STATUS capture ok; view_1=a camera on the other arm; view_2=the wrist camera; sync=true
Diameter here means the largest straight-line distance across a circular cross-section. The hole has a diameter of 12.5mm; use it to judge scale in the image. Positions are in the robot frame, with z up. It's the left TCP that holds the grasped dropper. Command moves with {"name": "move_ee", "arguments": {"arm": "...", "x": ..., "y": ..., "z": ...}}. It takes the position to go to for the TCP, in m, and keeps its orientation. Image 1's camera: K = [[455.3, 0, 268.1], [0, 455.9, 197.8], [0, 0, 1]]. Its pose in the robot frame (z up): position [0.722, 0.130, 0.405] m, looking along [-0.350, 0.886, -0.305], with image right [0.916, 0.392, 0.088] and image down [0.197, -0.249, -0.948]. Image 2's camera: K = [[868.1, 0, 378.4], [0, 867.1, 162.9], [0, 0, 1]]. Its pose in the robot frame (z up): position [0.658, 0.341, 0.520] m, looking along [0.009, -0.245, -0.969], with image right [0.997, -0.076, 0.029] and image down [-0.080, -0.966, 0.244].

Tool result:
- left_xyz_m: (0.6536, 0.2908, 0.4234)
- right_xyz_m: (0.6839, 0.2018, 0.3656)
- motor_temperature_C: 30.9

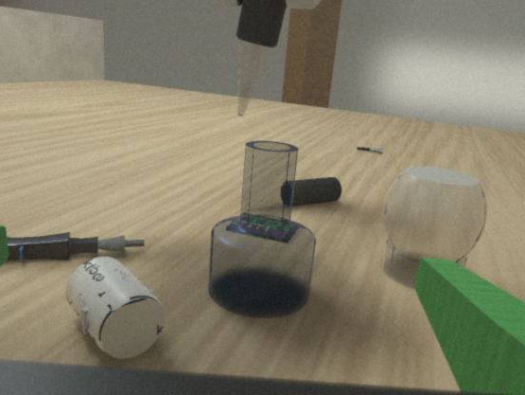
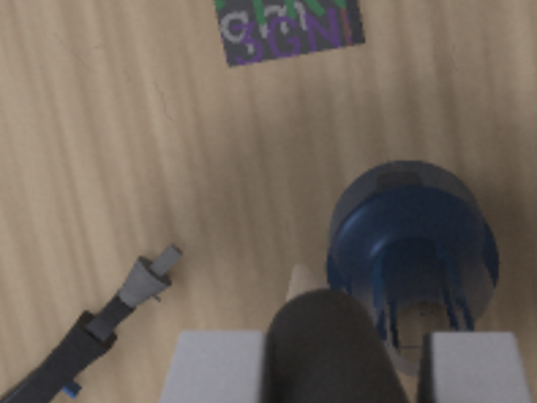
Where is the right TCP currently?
(0.6839, 0.2018, 0.3656)
